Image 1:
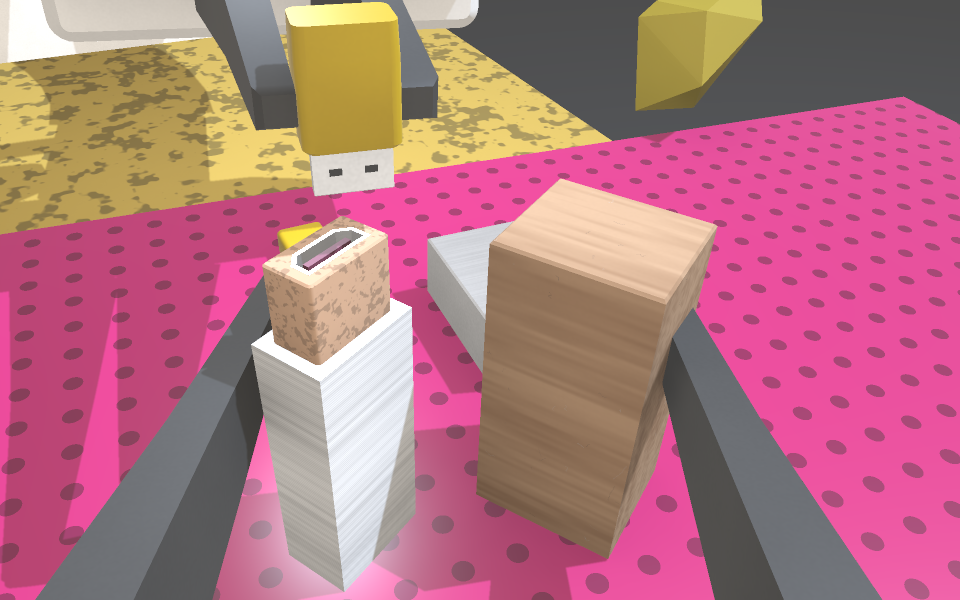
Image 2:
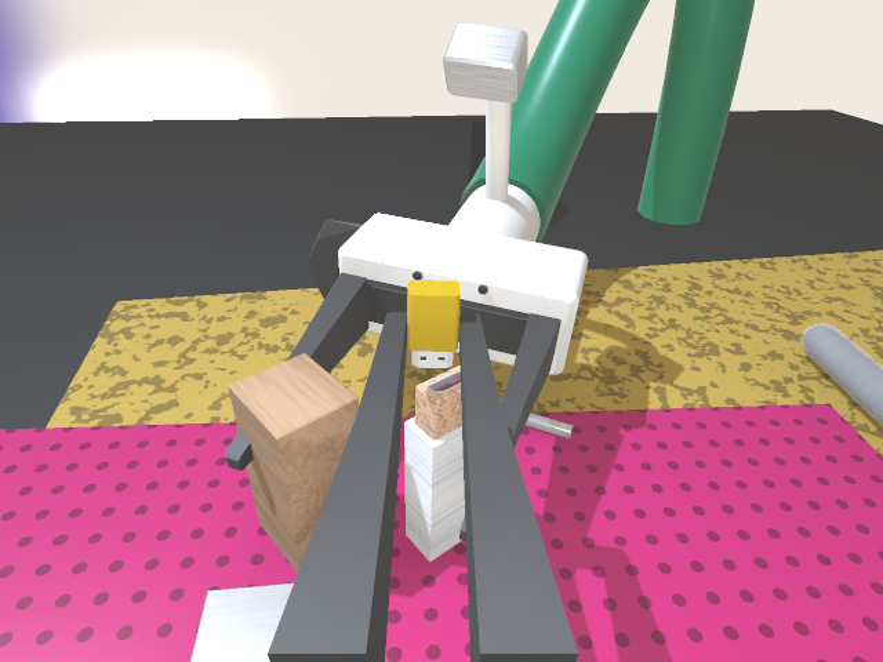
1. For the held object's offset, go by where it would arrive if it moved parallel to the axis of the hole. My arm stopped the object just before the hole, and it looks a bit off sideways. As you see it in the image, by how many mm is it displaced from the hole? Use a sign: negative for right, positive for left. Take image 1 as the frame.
-5.4 mm
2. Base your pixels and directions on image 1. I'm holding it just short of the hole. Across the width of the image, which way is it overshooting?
To the right.
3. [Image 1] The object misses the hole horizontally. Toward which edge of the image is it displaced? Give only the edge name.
right
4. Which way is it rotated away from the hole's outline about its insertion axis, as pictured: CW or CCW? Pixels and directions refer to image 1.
CW
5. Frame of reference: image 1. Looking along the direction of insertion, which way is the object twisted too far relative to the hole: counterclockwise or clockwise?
clockwise
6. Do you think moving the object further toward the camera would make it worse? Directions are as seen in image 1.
No
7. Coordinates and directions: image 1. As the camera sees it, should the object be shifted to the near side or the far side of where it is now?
the near side
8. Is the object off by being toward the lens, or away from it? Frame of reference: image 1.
Away from the lens, 3.8 mm.
